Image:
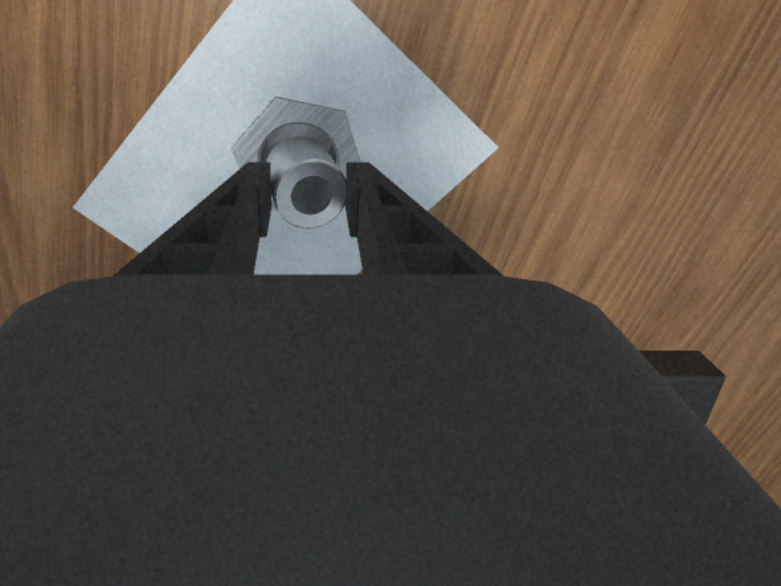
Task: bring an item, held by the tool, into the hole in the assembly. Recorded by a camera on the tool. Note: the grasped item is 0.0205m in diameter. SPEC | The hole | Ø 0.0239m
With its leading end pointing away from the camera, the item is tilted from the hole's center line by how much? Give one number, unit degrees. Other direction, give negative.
2
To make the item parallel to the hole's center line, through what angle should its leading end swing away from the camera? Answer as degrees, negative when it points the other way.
-2
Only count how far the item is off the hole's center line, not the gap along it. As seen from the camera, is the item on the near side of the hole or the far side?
far
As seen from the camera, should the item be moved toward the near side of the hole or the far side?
near
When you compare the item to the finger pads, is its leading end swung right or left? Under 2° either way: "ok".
Left
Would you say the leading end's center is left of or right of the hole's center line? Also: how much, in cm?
0.0 cm
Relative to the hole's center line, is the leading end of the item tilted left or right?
Left
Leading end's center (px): [298, 168]
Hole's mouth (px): [298, 161]
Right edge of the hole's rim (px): [336, 163]
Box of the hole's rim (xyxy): [260, 125, 336, 196]
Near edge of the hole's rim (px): [300, 125]
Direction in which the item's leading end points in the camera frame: [-0.19, -0.39, 0.90]
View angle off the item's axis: 22°
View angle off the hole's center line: 21°
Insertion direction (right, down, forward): [0.00, -0.43, 0.90]
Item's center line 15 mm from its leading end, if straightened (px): [297, 188]
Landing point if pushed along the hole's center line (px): [298, 164]
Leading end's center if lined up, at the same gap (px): [298, 165]
